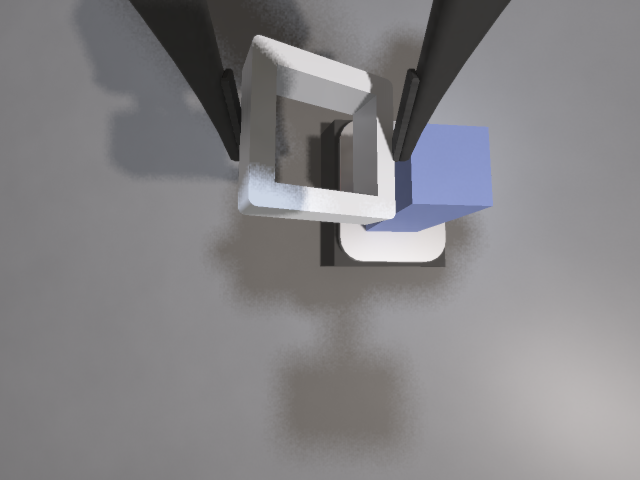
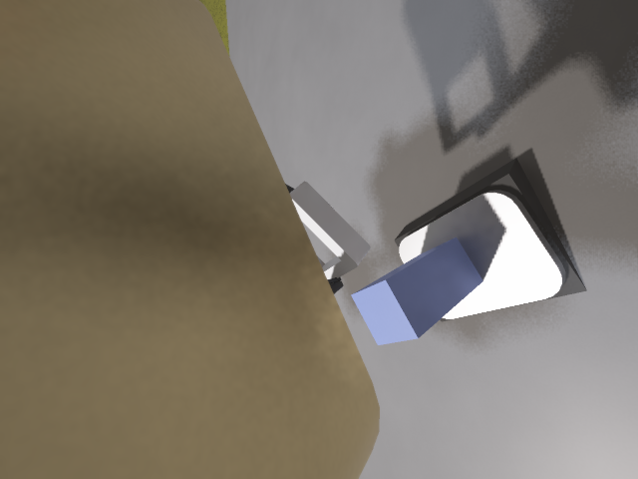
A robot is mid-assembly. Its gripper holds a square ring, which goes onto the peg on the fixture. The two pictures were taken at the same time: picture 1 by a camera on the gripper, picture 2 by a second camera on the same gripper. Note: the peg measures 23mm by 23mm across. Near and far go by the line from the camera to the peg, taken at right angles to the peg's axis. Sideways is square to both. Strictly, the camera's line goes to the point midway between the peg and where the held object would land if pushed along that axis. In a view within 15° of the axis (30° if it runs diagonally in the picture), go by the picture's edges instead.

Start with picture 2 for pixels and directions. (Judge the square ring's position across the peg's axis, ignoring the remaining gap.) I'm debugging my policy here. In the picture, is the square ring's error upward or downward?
Upward

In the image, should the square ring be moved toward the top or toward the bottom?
Bottom

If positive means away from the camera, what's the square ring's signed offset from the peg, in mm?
+1.6 mm

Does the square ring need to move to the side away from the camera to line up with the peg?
No
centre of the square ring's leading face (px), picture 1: (310, 151)
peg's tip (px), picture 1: (451, 164)
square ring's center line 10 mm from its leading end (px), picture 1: (330, 134)
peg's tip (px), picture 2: (381, 314)
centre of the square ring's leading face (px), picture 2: (317, 232)
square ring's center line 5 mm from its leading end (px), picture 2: (310, 240)
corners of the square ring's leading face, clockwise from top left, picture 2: (305, 179), (372, 247), (327, 275), (273, 221)
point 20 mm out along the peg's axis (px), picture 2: (344, 340)
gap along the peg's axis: 7.5 mm
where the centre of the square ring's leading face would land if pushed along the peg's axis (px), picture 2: (331, 227)
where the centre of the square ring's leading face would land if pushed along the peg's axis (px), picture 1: (309, 162)

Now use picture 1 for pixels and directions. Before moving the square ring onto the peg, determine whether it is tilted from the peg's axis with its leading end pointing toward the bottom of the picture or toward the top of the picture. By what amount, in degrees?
up, 1 degree

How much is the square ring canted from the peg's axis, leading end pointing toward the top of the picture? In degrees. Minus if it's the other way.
1

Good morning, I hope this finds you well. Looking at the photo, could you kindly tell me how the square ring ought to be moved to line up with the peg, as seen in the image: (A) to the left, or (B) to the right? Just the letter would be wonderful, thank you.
B

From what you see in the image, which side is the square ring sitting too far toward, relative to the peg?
The left
